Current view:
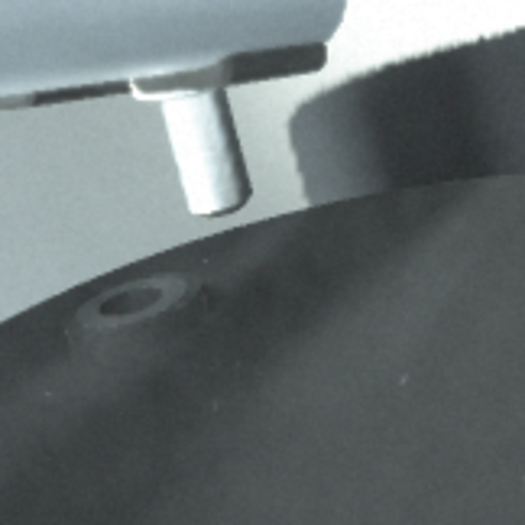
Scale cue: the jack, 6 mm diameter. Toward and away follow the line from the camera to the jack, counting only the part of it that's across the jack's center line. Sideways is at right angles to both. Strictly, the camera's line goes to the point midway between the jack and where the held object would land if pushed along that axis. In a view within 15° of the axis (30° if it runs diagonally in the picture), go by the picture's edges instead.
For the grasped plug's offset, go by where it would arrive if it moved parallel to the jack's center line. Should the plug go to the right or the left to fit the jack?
It should go to the left.

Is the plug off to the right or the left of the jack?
It's off to the right.

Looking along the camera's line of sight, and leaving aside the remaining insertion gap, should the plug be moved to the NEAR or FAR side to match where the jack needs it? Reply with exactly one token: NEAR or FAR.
FAR
